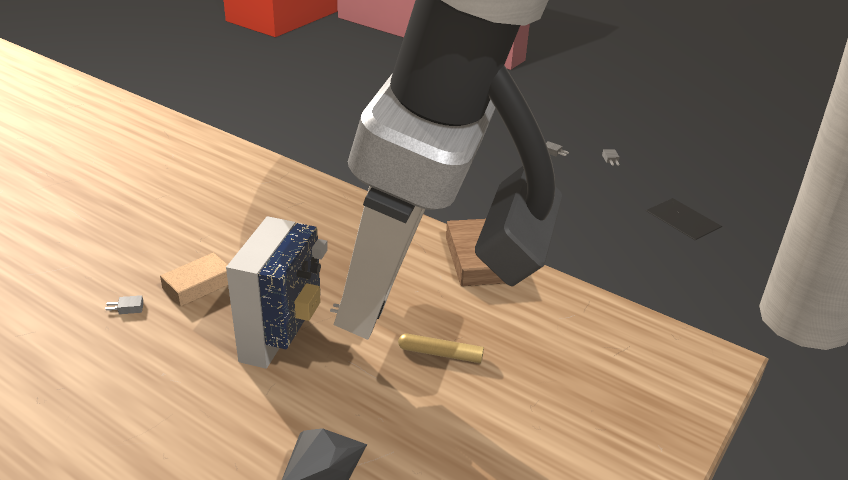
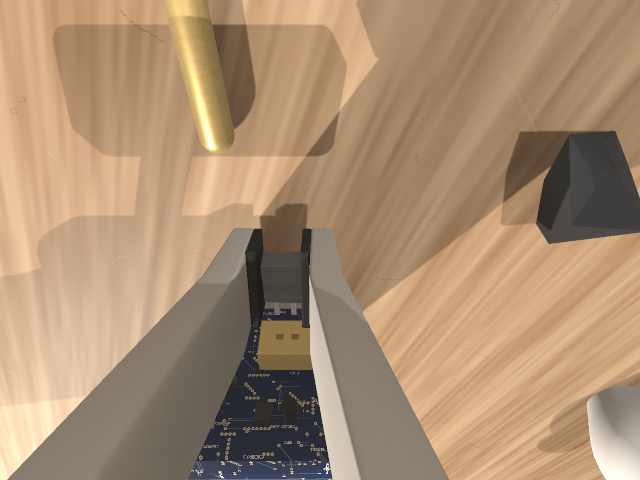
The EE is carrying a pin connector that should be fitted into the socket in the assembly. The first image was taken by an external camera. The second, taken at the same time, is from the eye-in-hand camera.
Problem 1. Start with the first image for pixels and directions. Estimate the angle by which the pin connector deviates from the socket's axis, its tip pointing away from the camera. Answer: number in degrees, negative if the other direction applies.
0
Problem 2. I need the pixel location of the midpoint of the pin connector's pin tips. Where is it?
[332, 307]
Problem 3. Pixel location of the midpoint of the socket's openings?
[314, 303]
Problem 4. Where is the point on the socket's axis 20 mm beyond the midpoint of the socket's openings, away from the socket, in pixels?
[345, 310]
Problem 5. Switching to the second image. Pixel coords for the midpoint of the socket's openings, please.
[287, 336]
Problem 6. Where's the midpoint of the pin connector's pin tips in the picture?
[285, 313]
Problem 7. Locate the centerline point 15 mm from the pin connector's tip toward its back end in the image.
[283, 279]
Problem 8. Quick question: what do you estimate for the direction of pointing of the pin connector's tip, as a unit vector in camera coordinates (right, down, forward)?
[-0.01, 0.76, 0.65]
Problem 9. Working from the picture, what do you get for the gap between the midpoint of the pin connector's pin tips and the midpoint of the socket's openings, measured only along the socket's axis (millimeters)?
11.4 mm
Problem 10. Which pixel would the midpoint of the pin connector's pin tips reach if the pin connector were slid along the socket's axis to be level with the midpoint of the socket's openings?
[287, 335]
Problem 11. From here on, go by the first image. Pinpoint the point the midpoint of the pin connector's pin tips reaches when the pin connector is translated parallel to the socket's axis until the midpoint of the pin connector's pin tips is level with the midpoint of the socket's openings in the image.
[314, 303]
